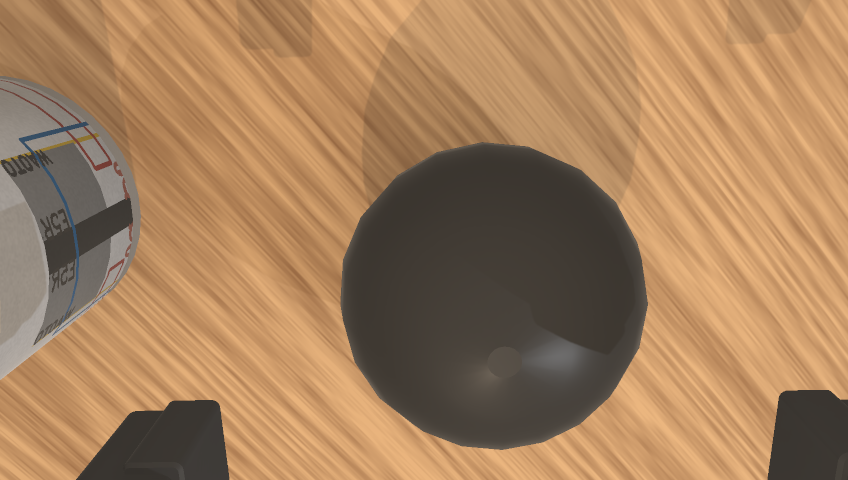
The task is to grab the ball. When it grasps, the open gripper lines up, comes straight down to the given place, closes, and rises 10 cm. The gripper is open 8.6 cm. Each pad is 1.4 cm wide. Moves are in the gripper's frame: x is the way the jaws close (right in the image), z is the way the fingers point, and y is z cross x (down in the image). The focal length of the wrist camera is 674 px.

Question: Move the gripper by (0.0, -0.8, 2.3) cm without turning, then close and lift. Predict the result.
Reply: It slips out of the fingers as they lift.

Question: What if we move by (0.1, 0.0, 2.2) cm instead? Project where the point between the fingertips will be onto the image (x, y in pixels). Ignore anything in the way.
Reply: (490, 376)

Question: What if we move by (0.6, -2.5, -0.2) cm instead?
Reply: (537, 301)

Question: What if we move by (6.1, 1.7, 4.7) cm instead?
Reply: (743, 384)

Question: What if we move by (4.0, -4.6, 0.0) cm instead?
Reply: (789, 147)
